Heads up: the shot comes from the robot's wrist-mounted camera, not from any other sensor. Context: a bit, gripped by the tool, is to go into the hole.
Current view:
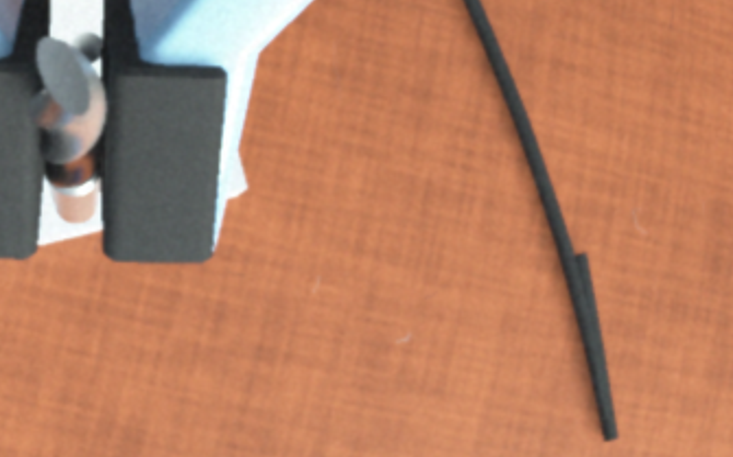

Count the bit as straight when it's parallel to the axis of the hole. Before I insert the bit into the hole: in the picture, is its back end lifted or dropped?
Lifted

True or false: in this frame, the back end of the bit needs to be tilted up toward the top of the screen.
False

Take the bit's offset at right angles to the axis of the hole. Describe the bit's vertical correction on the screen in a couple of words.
Move it up

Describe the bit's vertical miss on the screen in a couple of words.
Too far down
